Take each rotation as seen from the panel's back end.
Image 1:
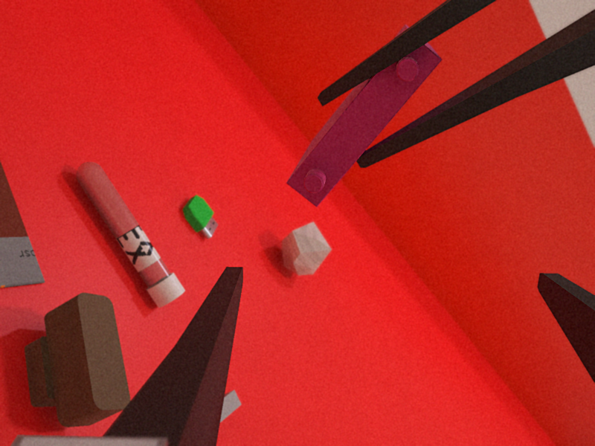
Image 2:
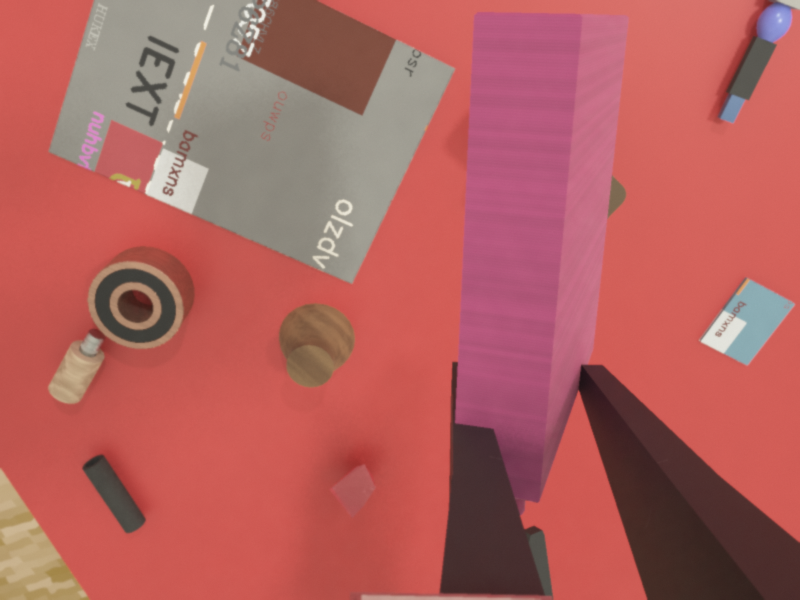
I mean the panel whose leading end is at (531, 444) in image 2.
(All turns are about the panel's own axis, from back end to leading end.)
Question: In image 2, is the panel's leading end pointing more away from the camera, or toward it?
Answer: away
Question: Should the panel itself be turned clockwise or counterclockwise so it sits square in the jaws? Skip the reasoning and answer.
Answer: counterclockwise
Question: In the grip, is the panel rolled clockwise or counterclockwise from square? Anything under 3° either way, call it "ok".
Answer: clockwise
